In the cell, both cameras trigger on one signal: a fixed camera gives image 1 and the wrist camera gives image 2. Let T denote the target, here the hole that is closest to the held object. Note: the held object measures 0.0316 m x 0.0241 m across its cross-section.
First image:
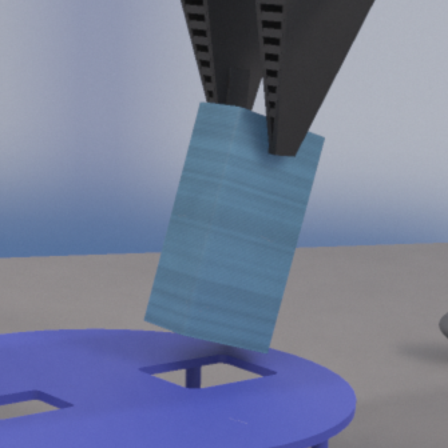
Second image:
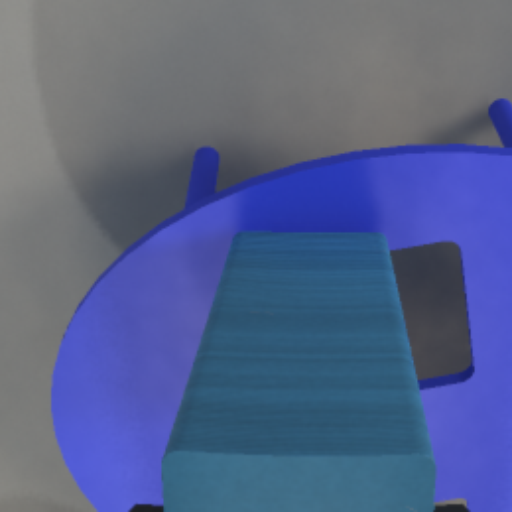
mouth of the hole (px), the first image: [208, 371]
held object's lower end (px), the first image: [205, 337]
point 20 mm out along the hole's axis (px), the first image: [211, 304]
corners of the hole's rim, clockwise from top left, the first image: [133, 368], [223, 353], [281, 373], [192, 389]
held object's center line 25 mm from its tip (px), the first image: [226, 256]
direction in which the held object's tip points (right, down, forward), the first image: [-0.27, 0.96, 0.08]
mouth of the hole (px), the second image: [391, 327]
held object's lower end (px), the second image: [309, 321]
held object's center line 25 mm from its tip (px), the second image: [306, 391]
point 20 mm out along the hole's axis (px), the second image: [404, 405]
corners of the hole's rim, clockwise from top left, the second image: [298, 264], [459, 237], [475, 379], [329, 403]
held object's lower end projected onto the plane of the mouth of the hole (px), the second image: [308, 298]
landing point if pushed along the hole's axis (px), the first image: [205, 357]
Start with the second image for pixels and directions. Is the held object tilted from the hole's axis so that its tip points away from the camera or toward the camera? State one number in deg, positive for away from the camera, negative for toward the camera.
16
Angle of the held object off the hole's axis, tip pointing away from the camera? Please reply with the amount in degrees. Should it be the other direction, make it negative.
16
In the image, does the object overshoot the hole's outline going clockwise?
Yes.
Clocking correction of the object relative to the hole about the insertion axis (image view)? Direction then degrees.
CCW 9 deg
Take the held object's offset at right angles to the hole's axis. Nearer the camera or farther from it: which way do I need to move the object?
Farther from it.
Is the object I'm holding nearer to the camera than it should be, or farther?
It's nearer than it should be.
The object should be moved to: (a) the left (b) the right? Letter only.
b
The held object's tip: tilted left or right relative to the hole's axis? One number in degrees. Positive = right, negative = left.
1
